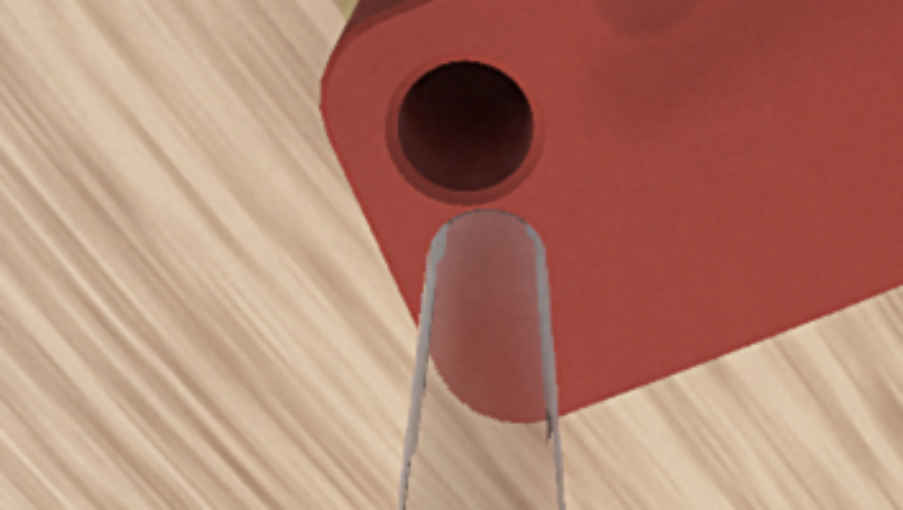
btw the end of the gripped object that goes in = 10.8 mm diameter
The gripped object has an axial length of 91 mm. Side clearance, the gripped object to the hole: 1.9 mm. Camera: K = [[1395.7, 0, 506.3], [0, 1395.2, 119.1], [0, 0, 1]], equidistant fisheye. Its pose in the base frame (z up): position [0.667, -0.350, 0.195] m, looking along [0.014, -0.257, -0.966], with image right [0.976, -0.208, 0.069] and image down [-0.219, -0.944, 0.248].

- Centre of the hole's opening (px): (465, 130)
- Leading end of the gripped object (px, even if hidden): (487, 260)
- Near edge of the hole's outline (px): (468, 63)
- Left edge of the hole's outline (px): (396, 126)
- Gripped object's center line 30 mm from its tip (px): (483, 427)
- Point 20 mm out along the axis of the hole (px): (459, 191)
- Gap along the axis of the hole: 0.024 m
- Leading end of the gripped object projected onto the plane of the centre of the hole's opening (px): (489, 176)
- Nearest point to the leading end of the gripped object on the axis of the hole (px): (458, 206)
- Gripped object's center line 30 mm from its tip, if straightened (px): (483, 417)

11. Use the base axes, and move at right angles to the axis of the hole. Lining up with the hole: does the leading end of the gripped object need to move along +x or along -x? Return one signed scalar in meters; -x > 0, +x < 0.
0.001

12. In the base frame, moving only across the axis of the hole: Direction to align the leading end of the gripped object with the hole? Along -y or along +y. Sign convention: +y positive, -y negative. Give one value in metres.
0.006

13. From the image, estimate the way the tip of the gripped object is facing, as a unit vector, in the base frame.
[0.07, 0.04, -1.00]

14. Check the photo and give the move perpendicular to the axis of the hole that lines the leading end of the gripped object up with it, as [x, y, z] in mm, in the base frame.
[-1.4, 5.6, 0.0]

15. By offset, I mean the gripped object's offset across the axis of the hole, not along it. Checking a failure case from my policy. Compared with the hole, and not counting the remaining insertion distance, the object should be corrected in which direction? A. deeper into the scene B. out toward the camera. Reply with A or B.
B

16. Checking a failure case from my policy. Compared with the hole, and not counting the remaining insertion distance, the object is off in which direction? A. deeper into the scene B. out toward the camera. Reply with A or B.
A

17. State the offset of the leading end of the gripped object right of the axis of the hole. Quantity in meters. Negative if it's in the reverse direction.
0.003

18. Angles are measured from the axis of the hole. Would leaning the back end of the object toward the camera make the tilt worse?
No

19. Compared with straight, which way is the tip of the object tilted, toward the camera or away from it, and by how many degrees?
Toward the camera, 2°
